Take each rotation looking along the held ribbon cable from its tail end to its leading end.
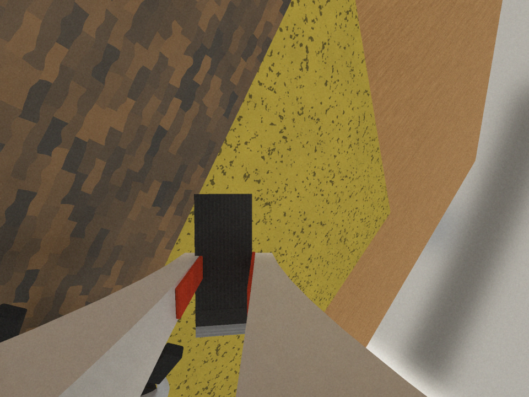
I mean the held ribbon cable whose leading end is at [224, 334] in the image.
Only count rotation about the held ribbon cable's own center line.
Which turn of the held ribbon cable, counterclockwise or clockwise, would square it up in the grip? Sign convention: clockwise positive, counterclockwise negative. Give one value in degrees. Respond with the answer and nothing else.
7.9
